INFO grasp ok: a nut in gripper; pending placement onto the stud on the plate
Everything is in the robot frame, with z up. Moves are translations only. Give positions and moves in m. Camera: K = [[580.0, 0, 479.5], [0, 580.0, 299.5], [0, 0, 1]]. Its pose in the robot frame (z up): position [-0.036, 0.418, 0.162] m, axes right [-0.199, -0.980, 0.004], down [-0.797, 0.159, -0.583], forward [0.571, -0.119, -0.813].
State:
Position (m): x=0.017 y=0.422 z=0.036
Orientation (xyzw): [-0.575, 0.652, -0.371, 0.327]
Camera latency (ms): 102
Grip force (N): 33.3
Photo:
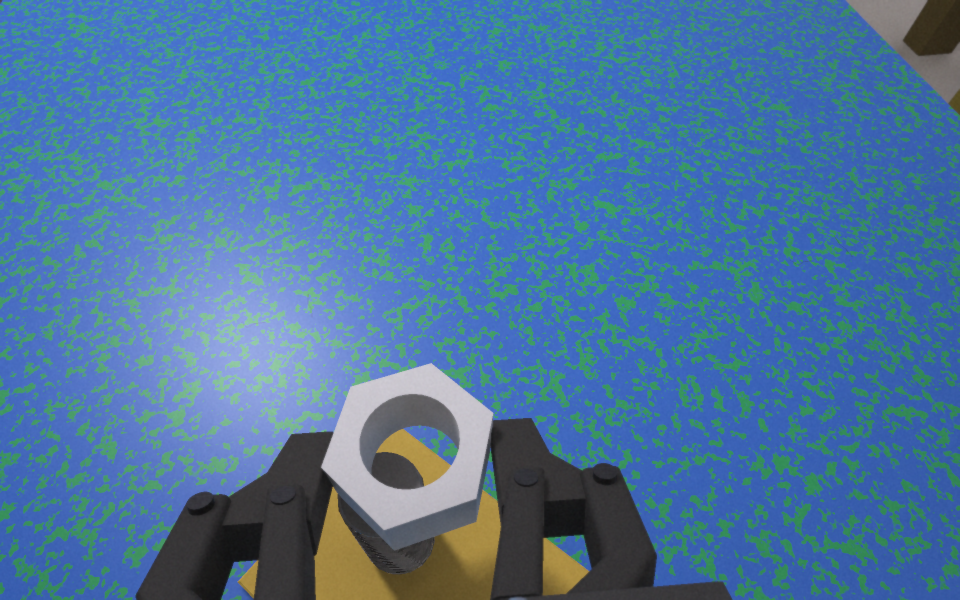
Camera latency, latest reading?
102 ms

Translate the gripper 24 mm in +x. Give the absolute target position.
x=0.041 y=0.422 z=0.036

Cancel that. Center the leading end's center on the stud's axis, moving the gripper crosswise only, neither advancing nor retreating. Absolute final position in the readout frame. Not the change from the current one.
x=0.013 y=0.431 z=0.036
